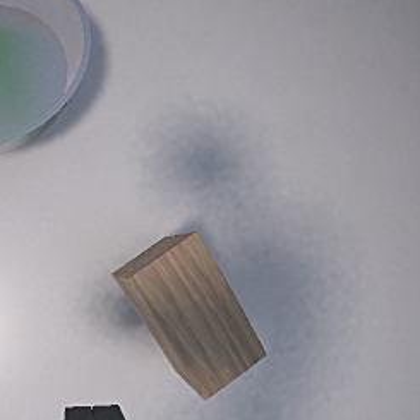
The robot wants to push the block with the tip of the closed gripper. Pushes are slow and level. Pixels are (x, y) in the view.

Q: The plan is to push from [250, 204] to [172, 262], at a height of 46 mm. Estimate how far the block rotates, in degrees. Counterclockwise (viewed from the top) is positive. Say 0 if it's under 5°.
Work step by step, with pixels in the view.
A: In the view, it goes mostly left.
The center of mass is at [184, 310]. Projected to the push's height, it's at [195, 315].
The push's line passes above the center of mass.
Pushing left, above the center of mass, turns it counterclockwise.
Answer: 28
